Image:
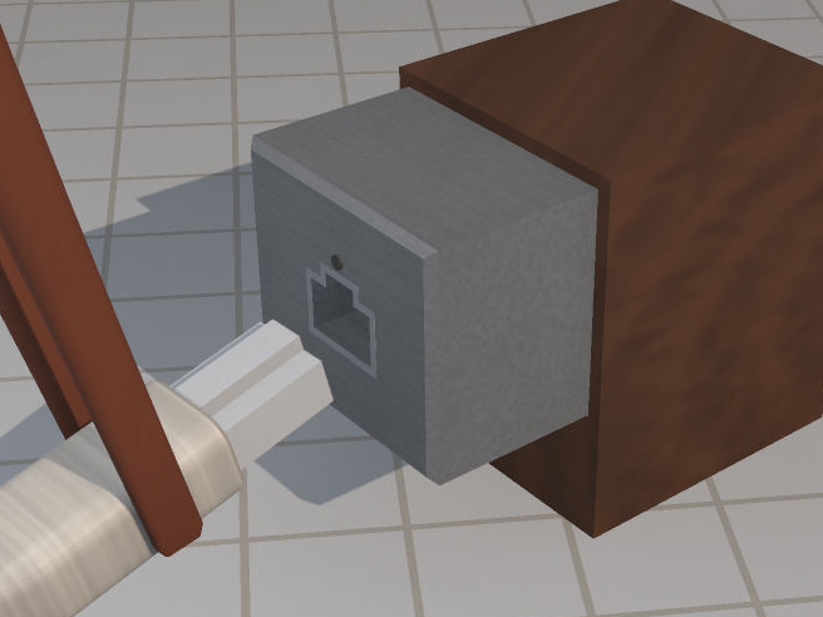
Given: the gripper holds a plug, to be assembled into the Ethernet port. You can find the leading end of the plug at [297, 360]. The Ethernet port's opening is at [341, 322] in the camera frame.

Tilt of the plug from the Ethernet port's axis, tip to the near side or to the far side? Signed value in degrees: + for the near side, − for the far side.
6
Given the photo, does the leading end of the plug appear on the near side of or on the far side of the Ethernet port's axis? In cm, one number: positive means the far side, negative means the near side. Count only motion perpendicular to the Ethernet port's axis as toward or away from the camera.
-0.40
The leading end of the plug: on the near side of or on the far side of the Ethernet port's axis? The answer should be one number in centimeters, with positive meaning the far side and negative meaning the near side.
-0.40
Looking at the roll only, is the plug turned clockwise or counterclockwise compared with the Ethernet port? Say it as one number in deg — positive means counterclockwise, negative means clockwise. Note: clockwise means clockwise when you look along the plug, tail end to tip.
-1
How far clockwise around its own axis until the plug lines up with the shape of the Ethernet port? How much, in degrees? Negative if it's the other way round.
-1
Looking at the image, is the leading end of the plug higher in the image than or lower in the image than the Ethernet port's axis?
Lower
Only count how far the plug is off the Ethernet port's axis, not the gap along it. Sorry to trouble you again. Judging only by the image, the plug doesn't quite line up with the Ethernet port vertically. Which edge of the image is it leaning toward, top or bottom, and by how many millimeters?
Bottom, 2.3 mm
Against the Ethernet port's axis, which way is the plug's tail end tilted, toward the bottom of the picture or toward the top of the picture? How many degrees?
13° down
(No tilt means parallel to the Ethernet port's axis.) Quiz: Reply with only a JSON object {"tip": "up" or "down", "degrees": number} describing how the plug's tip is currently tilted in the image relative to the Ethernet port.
{"tip": "up", "degrees": 13}
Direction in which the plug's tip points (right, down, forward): [0.68, -0.56, 0.47]
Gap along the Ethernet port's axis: 0.95 cm
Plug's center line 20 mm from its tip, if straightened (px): [150, 419]
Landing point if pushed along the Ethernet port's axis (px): [362, 334]
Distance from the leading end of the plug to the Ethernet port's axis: 0.46 cm
